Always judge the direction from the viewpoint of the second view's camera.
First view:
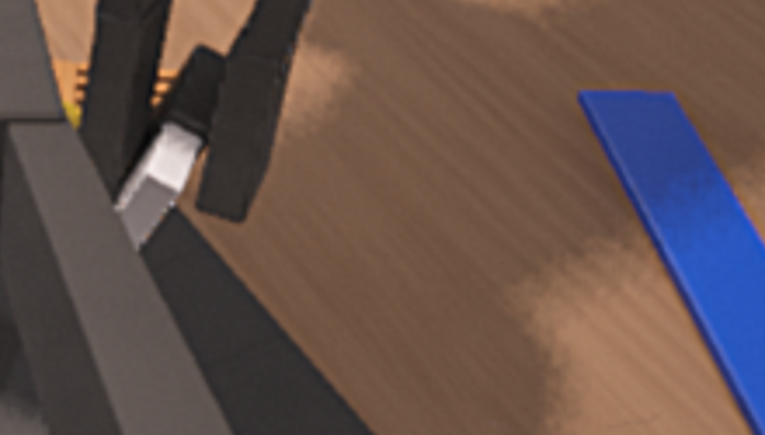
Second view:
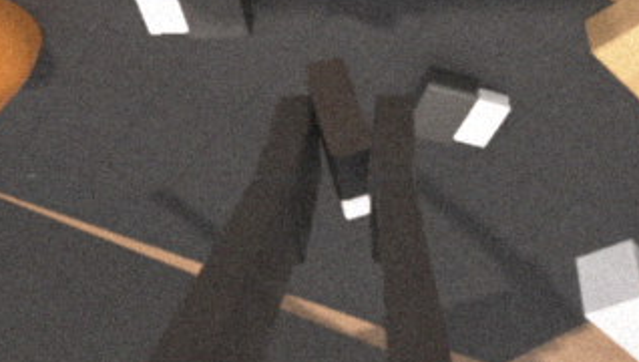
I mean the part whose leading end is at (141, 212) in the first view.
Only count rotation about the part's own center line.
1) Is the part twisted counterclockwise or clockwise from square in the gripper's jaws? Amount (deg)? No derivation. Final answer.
18° counterclockwise
